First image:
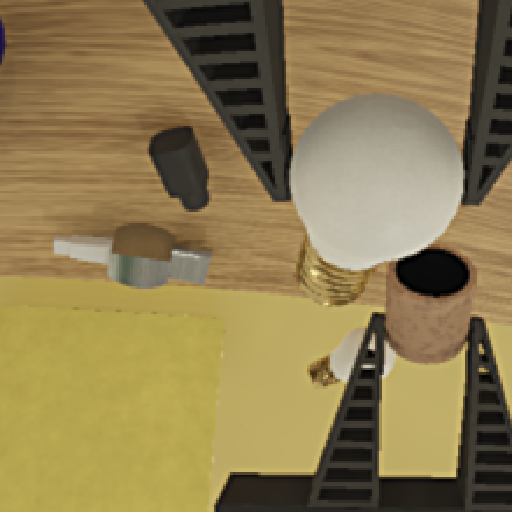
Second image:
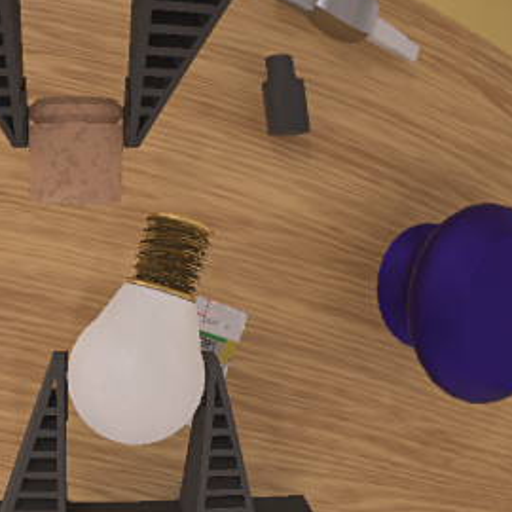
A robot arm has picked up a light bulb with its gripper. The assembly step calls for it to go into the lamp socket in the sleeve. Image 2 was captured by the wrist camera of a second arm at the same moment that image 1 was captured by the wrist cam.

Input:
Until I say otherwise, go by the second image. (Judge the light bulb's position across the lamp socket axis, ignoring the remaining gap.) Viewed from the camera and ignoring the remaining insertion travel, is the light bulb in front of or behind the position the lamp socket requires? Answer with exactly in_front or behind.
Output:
in_front

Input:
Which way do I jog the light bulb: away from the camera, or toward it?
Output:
away

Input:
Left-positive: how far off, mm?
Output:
-24.4 mm

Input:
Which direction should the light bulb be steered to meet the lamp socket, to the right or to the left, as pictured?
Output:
It should be steered to the left.

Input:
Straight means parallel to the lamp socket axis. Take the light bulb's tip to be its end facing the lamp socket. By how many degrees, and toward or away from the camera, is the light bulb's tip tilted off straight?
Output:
17 degrees, away from the camera.

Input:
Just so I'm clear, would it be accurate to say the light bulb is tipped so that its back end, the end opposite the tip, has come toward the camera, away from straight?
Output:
Yes

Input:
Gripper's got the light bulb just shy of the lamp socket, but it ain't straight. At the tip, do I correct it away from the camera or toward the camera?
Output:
Toward

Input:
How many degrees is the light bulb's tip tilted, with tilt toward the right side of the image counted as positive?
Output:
15°

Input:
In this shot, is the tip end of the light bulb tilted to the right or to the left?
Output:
It's tilted to the right.
